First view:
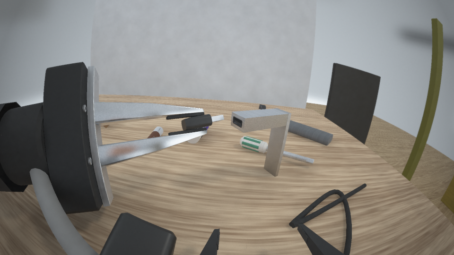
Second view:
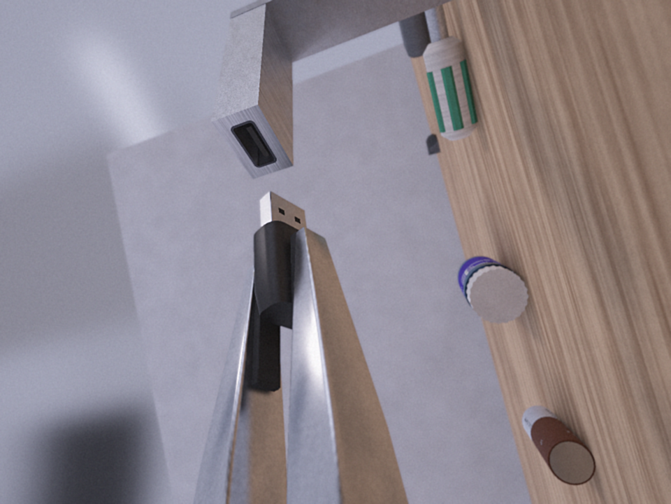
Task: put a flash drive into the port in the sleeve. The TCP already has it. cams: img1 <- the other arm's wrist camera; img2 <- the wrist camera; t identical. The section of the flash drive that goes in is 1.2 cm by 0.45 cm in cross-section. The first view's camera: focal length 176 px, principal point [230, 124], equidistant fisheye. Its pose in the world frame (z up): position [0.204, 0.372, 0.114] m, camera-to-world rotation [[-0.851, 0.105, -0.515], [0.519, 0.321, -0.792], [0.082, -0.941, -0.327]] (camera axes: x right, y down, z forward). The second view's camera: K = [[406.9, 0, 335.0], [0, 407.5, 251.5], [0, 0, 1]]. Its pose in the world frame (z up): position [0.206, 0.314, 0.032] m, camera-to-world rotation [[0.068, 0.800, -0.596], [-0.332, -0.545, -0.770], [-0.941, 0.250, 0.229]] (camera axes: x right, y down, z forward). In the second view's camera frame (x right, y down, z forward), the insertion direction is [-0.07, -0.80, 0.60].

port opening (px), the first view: [237, 121]
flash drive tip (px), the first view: [220, 118]
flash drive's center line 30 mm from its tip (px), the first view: [188, 124]
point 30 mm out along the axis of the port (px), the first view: [204, 125]
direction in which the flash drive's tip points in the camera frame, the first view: [0.85, -0.18, 0.49]
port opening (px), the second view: [254, 145]
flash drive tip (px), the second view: [282, 205]
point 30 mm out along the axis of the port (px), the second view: [247, 239]
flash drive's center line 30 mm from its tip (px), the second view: [291, 300]
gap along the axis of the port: 7.6 mm
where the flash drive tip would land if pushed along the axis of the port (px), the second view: [283, 185]
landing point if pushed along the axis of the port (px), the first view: [228, 117]
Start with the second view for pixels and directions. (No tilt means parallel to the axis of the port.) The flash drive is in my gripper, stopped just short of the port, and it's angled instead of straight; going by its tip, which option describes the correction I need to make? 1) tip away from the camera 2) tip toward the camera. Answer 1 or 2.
2
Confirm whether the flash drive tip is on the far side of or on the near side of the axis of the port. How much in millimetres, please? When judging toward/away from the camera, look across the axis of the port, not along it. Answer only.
far side, 13.0 mm
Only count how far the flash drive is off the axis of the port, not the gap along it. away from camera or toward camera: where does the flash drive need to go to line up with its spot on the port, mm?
toward camera, 13.0 mm
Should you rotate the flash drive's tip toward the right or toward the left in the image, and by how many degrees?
Toward the right, 4°
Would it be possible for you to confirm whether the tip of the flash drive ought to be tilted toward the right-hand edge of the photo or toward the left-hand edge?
It ought to be tilted toward the right-hand edge.
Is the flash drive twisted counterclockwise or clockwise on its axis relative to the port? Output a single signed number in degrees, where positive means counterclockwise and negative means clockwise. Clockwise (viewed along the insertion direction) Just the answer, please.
25
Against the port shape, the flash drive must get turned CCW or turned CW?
CW
